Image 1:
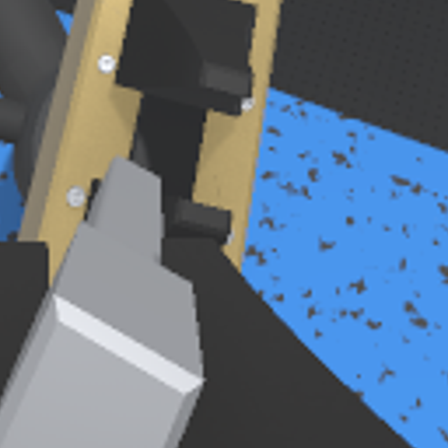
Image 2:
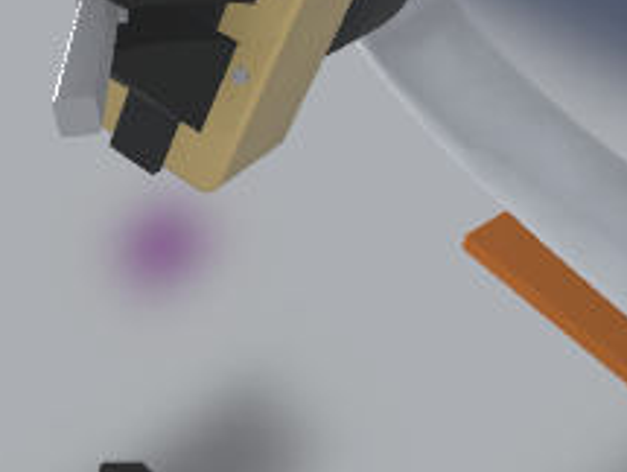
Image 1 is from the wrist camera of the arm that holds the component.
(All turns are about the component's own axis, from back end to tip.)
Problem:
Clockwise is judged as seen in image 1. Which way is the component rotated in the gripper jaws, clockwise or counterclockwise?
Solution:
clockwise
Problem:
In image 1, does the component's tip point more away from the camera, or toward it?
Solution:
away
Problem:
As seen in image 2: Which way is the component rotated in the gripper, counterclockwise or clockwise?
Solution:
counterclockwise
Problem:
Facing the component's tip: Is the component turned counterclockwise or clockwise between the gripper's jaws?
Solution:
counterclockwise
